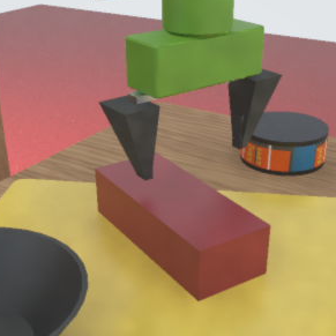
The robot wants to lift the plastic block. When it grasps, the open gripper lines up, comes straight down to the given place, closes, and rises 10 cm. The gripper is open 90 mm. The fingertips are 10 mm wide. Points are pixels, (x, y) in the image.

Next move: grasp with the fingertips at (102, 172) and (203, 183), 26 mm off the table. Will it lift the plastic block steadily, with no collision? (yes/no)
no
